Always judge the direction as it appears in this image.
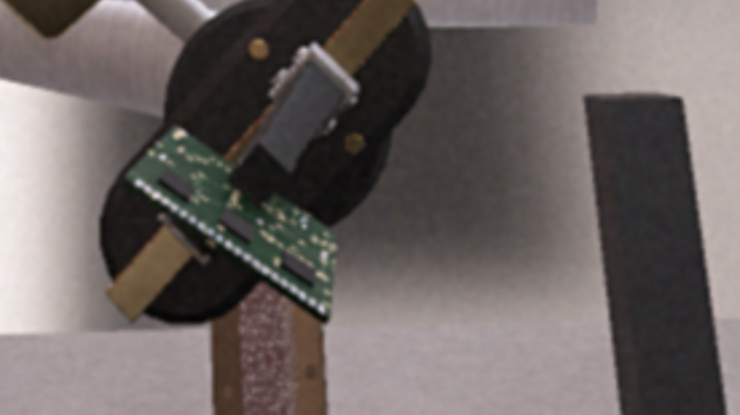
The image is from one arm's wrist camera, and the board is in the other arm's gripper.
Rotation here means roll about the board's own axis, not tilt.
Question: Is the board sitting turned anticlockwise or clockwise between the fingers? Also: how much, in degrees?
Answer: anticlockwise, 12°
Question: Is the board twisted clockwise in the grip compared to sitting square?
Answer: no
